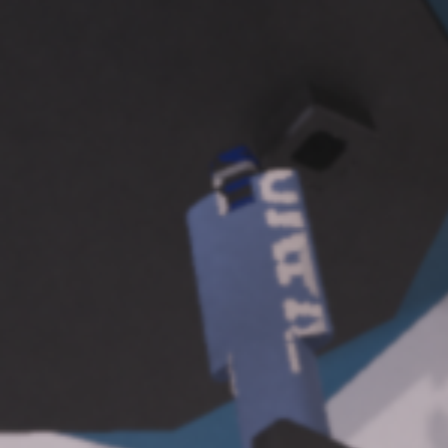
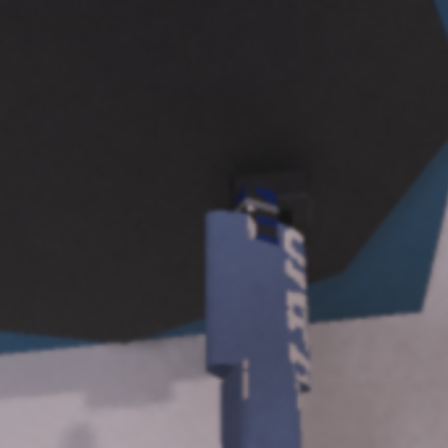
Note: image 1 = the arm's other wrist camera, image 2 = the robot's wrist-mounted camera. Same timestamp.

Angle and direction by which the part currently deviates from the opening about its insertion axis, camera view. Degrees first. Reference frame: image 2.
26.3° clockwise
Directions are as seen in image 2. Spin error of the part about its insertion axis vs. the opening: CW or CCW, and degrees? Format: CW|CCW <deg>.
CW 26.3
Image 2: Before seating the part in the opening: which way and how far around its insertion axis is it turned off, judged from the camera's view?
clockwise 26.3°
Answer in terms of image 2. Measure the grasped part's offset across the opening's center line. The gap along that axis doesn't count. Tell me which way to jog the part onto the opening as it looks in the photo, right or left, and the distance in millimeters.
Right, 1.5 millimeters
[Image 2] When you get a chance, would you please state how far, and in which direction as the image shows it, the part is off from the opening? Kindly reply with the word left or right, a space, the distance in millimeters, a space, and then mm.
left 1.5 mm
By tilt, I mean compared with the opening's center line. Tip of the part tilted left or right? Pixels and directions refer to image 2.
Right
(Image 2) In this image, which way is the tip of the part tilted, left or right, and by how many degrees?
Right, 5.6 degrees
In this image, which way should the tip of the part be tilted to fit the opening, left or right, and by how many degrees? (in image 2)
Left, 5.6 degrees
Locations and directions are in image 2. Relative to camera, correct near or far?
Far
